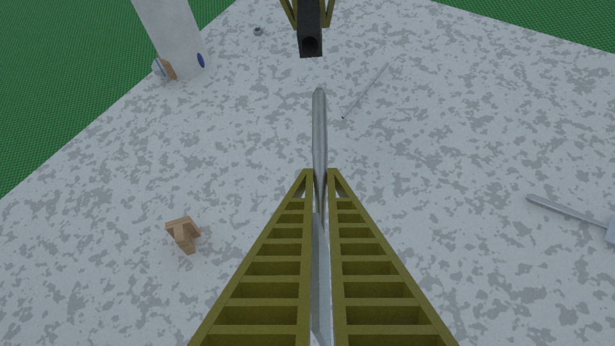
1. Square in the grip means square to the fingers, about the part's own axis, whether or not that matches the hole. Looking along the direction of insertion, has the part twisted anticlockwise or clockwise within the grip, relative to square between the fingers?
anticlockwise
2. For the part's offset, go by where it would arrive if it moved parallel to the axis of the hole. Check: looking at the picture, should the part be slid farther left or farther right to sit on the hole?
Farther left
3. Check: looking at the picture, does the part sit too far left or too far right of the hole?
Too far right
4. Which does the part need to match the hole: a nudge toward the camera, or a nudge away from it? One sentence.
It needs a nudge toward the camera.
